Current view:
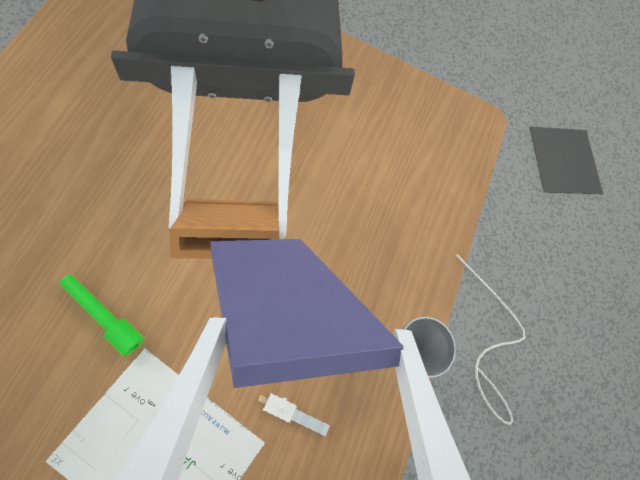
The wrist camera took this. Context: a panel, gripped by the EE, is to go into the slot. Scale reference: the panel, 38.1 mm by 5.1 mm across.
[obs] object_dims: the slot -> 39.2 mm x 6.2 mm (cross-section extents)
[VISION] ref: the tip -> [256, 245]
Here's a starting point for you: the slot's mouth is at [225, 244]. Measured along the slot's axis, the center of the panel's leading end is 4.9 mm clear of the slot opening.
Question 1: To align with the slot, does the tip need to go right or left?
Left
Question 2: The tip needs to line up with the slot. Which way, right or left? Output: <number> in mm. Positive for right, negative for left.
-13.2
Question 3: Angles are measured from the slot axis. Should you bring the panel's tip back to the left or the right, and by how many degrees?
The right, 8.8°
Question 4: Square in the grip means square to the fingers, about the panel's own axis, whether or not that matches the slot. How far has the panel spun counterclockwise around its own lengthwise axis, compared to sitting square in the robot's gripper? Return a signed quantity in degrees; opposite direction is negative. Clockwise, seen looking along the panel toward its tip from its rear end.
+1.4
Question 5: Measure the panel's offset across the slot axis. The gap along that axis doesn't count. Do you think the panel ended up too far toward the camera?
Yes
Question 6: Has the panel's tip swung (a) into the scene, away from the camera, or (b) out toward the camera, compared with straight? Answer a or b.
a
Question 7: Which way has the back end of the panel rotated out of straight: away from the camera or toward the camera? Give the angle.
Toward the camera, 6.8°
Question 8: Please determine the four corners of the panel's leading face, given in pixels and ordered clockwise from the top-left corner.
[210, 241], [300, 238], [299, 249], [210, 253]
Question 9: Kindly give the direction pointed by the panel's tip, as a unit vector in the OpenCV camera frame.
[-0.29, -0.25, 0.92]
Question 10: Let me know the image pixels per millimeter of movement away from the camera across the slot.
2.1
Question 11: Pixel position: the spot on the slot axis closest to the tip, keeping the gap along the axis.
[224, 248]
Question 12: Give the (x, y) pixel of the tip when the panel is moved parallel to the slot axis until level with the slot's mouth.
[257, 241]
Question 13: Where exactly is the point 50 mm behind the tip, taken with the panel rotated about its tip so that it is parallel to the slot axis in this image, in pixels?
[252, 301]
